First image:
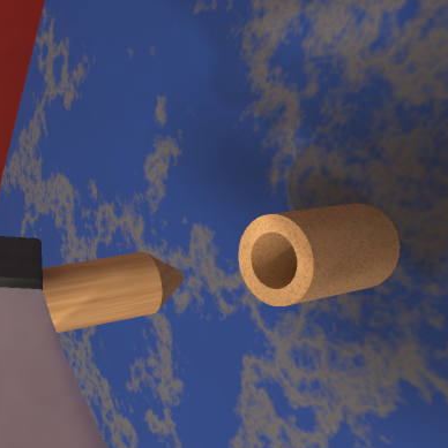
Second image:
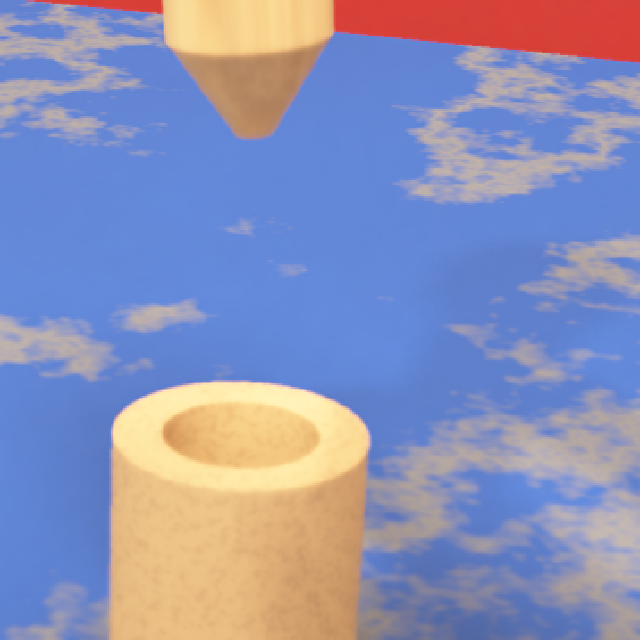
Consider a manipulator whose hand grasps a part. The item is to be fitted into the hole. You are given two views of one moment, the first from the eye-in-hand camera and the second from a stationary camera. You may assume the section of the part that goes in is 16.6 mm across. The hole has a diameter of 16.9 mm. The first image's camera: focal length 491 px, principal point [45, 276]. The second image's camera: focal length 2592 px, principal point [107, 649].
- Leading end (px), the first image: [179, 276]
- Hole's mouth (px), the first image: [272, 260]
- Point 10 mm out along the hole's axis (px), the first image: [246, 265]
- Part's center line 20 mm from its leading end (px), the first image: [111, 289]
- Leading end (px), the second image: [254, 134]
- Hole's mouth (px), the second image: [240, 434]
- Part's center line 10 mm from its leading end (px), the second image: [249, 34]
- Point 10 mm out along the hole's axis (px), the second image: [244, 347]
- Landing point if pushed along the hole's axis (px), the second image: [241, 434]
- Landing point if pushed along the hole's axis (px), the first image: [272, 260]
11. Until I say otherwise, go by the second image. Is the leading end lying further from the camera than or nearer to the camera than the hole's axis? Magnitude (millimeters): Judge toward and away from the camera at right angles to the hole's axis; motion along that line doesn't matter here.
0.0 mm
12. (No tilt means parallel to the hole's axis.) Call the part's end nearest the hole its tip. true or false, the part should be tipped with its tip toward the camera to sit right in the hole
false
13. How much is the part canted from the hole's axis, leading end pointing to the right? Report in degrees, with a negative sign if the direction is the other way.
5
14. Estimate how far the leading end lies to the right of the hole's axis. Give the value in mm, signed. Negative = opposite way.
0.1
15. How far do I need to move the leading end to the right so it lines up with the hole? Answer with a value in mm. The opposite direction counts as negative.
-0.1
